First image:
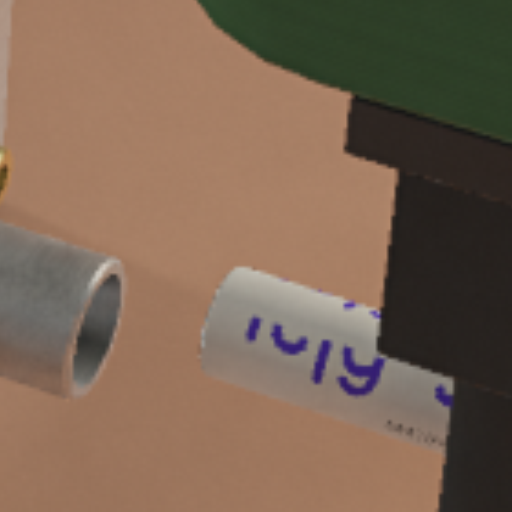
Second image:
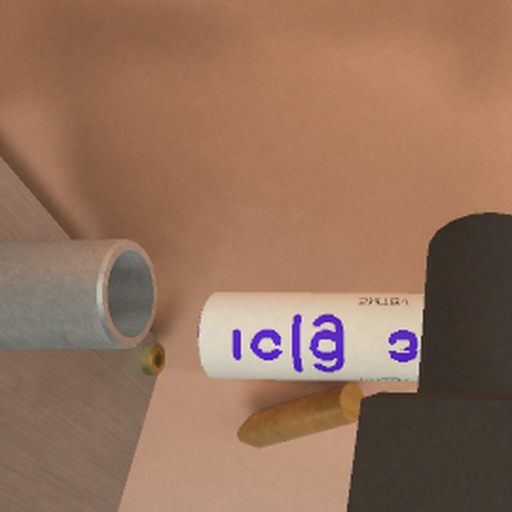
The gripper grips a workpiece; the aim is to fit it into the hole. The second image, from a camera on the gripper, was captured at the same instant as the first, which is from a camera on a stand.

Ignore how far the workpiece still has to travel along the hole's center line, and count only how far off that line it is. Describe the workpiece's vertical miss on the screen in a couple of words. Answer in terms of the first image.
Too far up
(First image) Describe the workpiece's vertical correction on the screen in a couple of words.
Move it down
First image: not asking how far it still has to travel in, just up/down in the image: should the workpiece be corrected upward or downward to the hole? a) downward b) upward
a
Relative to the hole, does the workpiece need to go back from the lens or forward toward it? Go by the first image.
Back from the lens, 4 mm.
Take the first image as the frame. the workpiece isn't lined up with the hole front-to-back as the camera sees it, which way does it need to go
back, away from the camera
